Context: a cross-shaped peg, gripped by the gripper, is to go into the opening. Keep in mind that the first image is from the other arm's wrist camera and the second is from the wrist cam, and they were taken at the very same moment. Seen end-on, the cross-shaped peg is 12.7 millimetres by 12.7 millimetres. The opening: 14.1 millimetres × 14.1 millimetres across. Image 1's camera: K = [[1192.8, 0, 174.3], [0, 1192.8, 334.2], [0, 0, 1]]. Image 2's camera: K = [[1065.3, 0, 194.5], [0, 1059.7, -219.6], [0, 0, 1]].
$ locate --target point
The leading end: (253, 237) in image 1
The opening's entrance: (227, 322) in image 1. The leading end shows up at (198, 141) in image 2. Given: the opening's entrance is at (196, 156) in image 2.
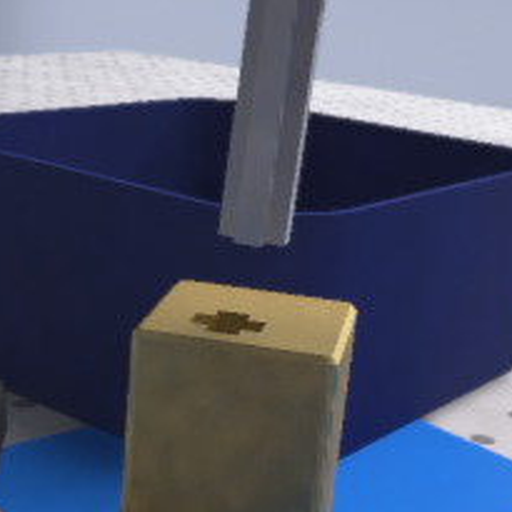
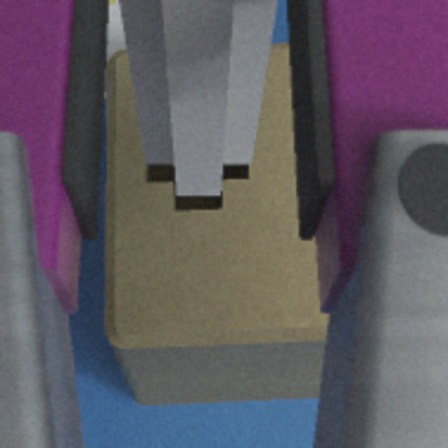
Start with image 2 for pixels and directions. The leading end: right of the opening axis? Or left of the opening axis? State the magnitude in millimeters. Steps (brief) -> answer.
Leading end at (198, 141), opening at (196, 156)
Gap along the axis ≈ 17.5 mm
Pushed straight in, it lands at (198, 182)
Its miss has a component of 2.1 px right
Scale that way ≈ 7.35 px/mm
Offset = 2.1 / 7.35 = 0.3 mm
=> 0.3 mm right
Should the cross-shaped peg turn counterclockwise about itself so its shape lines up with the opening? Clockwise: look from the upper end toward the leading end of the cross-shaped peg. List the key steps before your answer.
Across its leading end, its midline runs from (146, 141) to (251, 141)
Matched to the opening, that would run from (146, 143) to (250, 139)
So it's rolled about 2° clockwise
=> yes
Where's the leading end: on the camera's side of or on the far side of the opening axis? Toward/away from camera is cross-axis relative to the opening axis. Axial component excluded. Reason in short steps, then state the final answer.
Image 2: leading end at (198, 141), opening at (196, 156)
Image 1: leading end at (253, 237), opening at (227, 322)
Let g be the gap along the axis, d the offset away from image 2's camera, and s the offset to the right in image 2
s ≈ 0.3 mm
In image 2 it looks 1.7 mm out along the axis: 0.29 g + 0.96 d = 1.7
In image 1 it looks 16.5 mm out along the axis: 0.95 g + 0.06 d + 0.3 s = 16.5
Solving: g = 17.5 mm, d = -3.5 mm
=> camera's side
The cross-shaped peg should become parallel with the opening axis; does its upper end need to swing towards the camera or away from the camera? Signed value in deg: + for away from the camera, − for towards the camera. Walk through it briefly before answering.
Leading end at (198, 141)
30 mm back along its center line: (198, 59)
If it were straight, that would be at (198, 46)
The difference has a component of 12.9 px towards the camera
At about 9.65 px/mm, that's 12.9 / 9.65 = 1.3 mm
Its upper end leans asin(1.3 / 30) = 2° that way, so its leading end points away from the camera
=> 2
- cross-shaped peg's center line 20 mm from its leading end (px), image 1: (268, 132)
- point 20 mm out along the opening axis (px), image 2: (196, 106)
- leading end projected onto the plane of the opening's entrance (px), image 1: (245, 324)
